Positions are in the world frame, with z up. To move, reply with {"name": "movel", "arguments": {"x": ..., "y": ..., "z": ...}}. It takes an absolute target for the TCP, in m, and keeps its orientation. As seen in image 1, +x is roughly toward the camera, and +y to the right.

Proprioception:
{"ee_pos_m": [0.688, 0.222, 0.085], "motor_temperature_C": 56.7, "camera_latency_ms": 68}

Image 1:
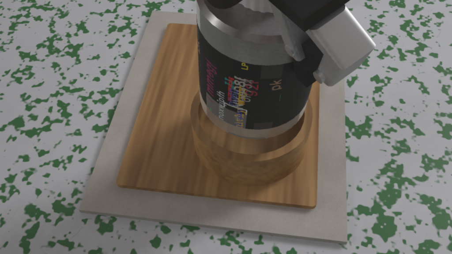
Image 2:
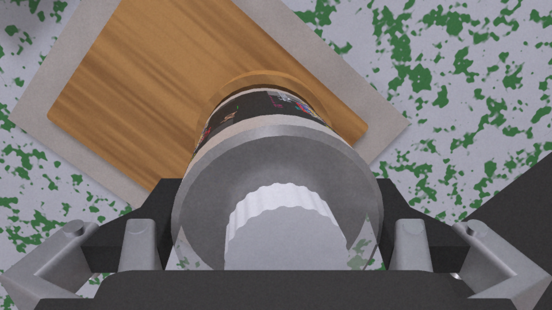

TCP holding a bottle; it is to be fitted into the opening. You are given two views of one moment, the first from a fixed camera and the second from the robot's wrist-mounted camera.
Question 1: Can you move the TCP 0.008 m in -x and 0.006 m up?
{"name": "movel", "arguments": {"x": 0.680, "y": 0.222, "z": 0.091}}
